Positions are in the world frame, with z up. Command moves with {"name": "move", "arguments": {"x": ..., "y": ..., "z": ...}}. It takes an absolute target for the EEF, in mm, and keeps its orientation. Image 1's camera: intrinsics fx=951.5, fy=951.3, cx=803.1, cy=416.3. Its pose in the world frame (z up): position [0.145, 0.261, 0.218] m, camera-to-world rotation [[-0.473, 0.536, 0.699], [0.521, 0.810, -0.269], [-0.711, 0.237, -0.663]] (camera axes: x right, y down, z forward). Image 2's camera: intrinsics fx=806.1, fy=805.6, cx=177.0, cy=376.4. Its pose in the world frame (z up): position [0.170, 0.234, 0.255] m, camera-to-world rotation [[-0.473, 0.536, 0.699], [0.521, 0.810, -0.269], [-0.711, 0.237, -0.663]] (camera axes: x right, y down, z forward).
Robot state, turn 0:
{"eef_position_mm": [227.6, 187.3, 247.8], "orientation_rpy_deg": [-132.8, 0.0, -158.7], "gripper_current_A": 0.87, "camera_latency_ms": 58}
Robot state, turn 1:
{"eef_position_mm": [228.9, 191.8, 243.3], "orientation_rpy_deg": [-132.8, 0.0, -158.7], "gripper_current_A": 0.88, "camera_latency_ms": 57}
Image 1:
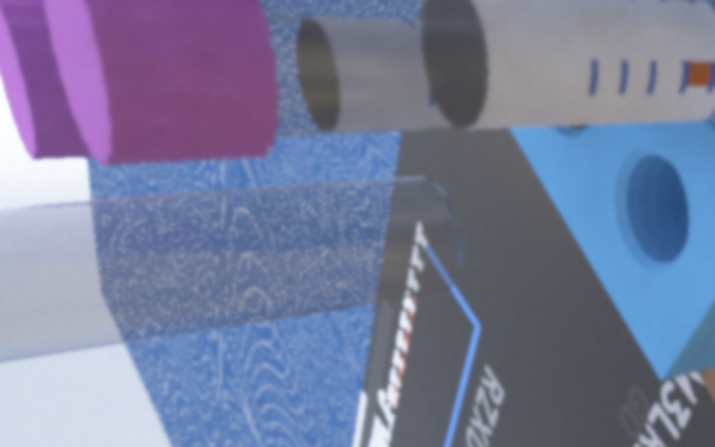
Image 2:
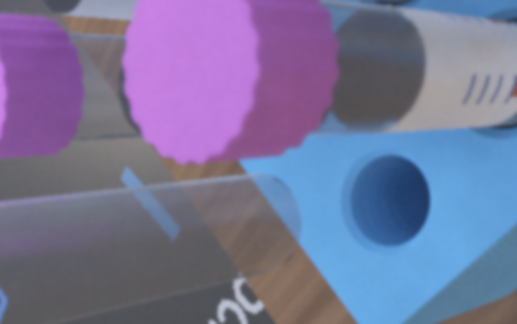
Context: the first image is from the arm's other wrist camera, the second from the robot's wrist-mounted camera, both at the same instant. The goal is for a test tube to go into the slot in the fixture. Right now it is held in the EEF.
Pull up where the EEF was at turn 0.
[227.6, 187.3, 247.8]
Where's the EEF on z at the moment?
243.3 mm
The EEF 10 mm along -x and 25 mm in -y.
{"name": "move", "arguments": {"x": 218.9, "y": 166.8, "z": 243.3}}
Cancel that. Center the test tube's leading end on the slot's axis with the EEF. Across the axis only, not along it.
{"name": "move", "arguments": {"x": 228.9, "y": 191.8, "z": 243.3}}
